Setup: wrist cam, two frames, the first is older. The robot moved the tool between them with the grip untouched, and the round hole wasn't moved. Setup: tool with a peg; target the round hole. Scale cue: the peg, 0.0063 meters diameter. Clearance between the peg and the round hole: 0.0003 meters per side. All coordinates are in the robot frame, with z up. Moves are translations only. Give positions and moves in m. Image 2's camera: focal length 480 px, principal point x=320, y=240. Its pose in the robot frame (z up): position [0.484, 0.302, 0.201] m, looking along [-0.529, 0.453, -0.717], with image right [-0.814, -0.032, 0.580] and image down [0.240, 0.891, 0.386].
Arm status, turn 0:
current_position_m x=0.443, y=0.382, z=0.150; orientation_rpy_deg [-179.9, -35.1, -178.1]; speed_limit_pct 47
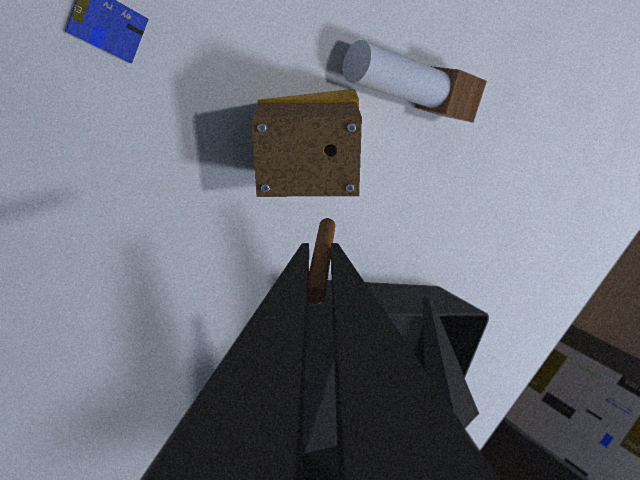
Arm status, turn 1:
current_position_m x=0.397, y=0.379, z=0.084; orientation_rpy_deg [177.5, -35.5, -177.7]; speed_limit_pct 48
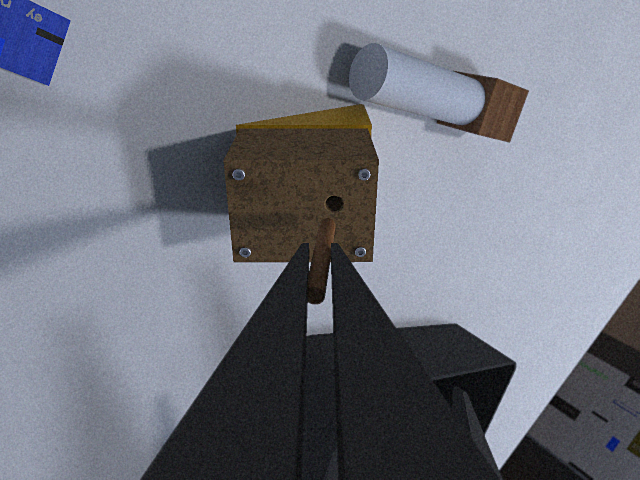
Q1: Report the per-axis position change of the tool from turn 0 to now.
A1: x=-0.046, y=-0.003, z=-0.066
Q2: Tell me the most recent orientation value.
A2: [177.5, -35.5, -177.7]
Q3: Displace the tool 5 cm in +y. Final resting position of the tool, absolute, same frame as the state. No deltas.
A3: x=0.397, y=0.429, z=0.084
